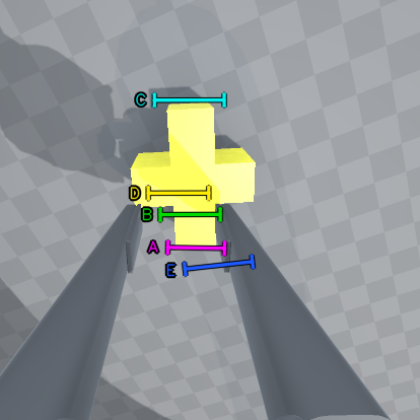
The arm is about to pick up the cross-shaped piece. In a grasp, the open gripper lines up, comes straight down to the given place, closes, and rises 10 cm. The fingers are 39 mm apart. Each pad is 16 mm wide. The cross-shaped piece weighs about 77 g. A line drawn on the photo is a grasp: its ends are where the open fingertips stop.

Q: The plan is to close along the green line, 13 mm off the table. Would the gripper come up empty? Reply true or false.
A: false
